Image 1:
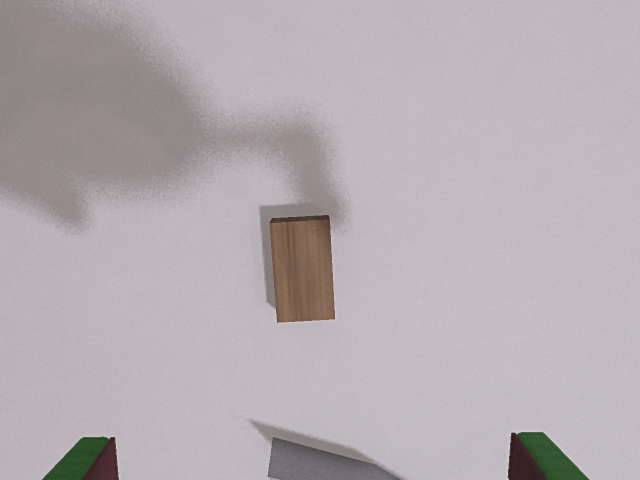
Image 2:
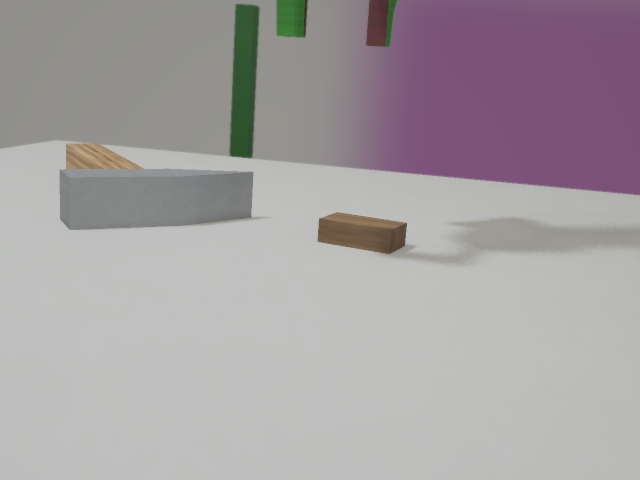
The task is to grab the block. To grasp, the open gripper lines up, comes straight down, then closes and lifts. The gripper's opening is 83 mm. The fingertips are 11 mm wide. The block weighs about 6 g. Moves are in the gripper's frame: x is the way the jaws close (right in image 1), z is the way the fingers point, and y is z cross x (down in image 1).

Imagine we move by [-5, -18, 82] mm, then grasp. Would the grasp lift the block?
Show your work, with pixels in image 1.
Open fingertips: [184, 277] and [412, 275]
Their height above the table: 15 mm
Way in: clear.
Between the pads: nothing. They close 3 mm short of it.
Answer: No.
